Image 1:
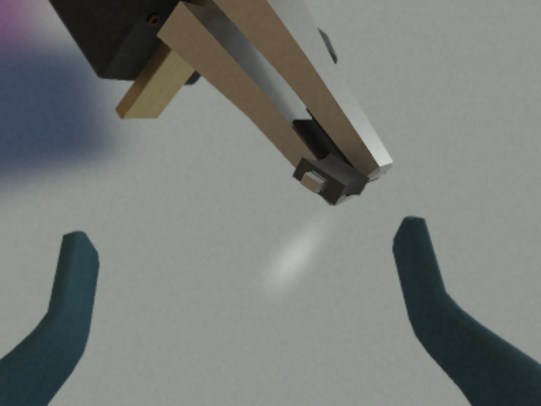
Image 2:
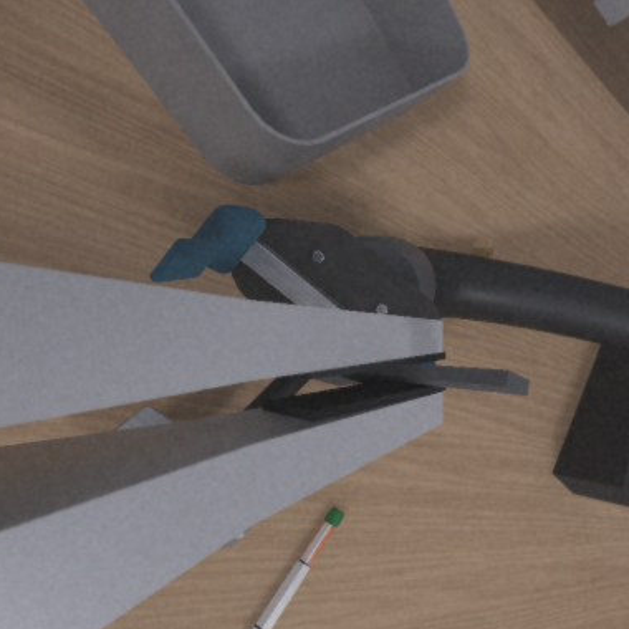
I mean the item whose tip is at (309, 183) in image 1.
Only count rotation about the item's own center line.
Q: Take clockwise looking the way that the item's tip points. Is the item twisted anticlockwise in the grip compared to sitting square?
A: No

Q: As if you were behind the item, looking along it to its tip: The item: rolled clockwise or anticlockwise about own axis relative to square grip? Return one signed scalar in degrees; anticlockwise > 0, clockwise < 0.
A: -21

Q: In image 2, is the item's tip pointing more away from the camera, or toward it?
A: Away

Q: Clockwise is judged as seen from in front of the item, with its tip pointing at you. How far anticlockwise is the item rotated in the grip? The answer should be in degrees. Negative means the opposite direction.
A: 21
